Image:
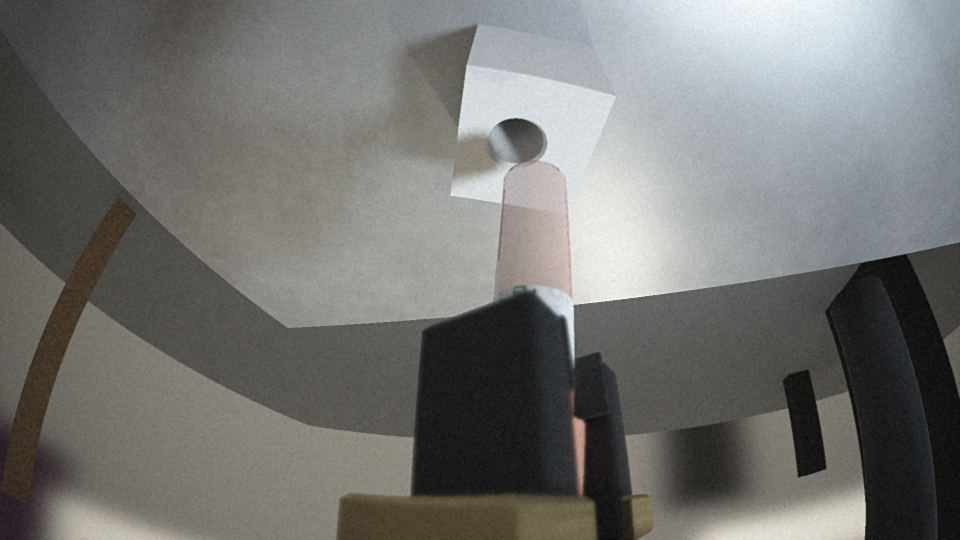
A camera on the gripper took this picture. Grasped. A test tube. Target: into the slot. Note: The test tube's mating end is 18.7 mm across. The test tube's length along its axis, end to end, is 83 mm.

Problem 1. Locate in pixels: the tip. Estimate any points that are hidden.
(534, 182)
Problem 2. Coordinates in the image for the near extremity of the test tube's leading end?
(534, 160)
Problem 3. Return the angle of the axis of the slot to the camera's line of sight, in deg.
35°
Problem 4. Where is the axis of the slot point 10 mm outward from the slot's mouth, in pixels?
(515, 161)
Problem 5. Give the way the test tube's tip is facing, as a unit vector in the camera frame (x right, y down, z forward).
[0.10, -0.84, 0.54]
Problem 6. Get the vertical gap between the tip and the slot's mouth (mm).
21.2 mm
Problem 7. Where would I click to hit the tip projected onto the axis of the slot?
(515, 184)
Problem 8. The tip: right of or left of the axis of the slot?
right
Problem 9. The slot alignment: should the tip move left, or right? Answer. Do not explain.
left
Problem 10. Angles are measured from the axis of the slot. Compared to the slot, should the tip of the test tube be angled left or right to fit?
Left.
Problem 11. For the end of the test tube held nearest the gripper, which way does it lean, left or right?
left
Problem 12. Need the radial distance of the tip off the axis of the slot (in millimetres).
5.8 mm
